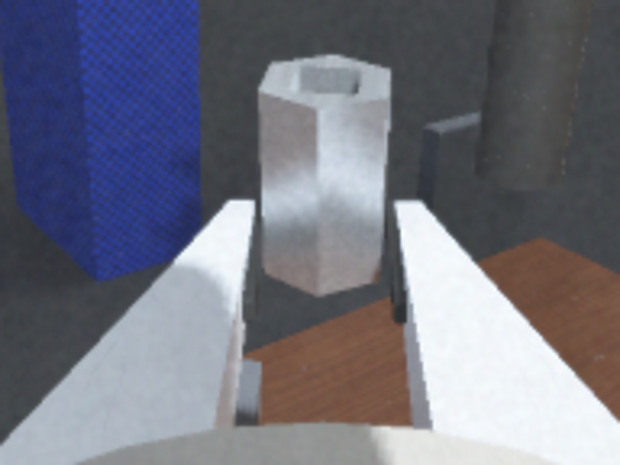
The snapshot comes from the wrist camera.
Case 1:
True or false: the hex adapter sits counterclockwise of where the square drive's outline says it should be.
False.

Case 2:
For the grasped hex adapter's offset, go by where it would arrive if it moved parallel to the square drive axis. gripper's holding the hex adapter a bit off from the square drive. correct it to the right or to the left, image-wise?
to the left

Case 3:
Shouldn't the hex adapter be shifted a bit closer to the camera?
Yes

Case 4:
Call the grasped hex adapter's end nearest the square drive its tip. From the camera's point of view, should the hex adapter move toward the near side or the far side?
Toward the near side.

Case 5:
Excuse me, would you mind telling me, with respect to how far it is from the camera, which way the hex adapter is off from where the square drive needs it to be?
Too far from the camera

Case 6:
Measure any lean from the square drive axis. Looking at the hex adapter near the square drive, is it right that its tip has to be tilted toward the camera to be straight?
Yes

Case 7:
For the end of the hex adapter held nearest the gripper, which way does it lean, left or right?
left

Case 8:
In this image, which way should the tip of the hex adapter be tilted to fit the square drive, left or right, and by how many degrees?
Left, 2 degrees
